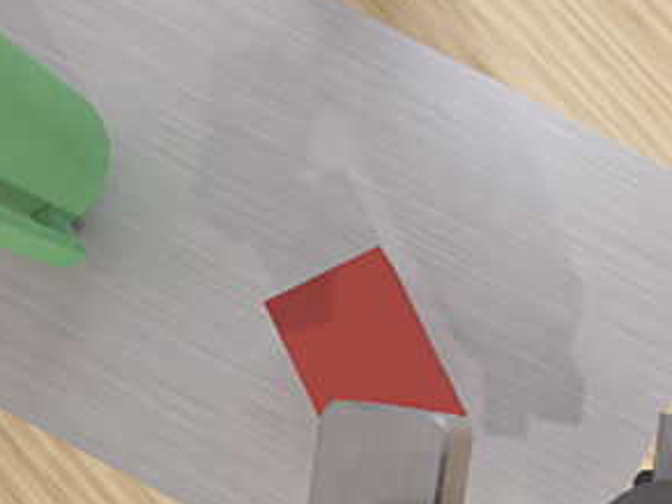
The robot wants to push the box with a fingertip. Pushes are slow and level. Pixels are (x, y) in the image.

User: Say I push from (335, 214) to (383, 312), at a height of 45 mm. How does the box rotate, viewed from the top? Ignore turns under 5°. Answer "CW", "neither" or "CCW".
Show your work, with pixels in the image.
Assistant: In the image, it goes mostly down.
The center of mass is at (372, 362). Projected to the push's height, it's at (366, 359).
The push's line passes right of the center of mass.
Pushing down, right of the center of mass, turns it clockwise.
Answer: CW
